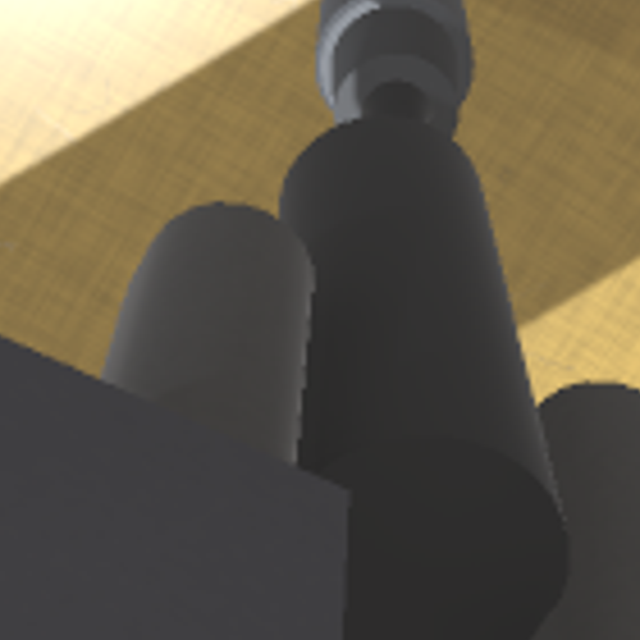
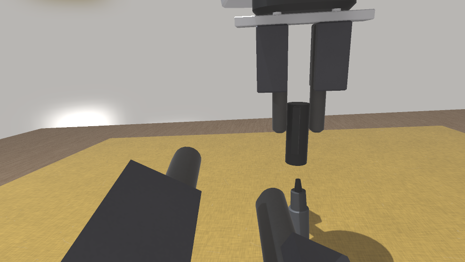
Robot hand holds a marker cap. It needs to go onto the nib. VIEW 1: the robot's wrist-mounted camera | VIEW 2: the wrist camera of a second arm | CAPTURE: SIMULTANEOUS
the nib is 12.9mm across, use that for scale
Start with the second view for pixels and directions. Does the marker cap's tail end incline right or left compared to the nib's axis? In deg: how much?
right, 4 degrees
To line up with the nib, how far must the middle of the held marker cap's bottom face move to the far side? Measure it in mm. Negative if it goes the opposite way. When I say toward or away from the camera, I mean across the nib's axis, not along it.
0.7
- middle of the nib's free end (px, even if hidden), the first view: (398, 149)
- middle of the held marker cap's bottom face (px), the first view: (381, 209)
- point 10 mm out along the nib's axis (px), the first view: (399, 191)
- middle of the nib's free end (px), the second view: (298, 179)
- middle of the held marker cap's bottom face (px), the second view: (295, 162)
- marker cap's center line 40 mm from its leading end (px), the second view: (298, 111)
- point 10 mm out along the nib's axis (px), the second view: (297, 167)
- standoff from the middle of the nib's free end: 14.5 mm
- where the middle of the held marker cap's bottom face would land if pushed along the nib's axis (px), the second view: (296, 179)
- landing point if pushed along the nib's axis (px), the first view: (380, 147)
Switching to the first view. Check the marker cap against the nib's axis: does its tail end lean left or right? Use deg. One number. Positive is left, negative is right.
-2
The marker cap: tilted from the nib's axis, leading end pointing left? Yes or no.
yes
